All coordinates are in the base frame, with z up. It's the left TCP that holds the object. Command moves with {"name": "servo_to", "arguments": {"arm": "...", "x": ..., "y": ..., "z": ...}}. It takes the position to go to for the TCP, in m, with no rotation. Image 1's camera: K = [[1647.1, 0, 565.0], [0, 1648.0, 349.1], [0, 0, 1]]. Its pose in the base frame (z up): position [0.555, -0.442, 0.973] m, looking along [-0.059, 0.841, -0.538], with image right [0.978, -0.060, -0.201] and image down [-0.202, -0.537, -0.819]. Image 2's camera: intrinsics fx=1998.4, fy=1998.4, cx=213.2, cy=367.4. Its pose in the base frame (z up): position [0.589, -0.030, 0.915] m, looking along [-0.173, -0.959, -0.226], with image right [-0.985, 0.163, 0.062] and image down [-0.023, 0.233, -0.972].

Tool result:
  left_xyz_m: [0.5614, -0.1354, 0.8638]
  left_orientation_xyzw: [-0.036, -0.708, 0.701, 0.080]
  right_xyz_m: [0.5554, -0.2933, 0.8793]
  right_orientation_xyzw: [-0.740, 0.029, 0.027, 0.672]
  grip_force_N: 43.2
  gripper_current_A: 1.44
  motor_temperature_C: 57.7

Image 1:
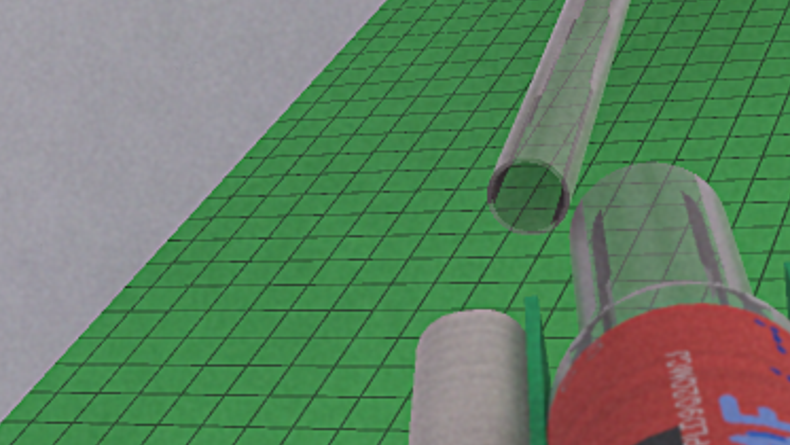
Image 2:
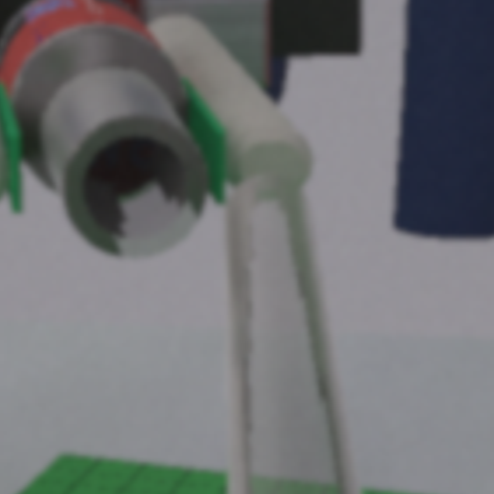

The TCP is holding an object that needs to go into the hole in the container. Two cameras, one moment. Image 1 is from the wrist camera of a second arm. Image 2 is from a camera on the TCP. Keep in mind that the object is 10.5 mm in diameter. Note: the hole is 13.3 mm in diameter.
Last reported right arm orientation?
[-0.740, 0.029, 0.027, 0.672]

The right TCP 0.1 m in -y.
{"name": "servo_to", "arguments": {"arm": "right", "x": 0.5554, "y": -0.3933, "z": 0.8793}}

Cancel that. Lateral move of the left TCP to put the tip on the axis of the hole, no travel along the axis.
{"name": "servo_to", "arguments": {"arm": "left", "x": 0.5750, "y": -0.1355, "z": 0.8626}}
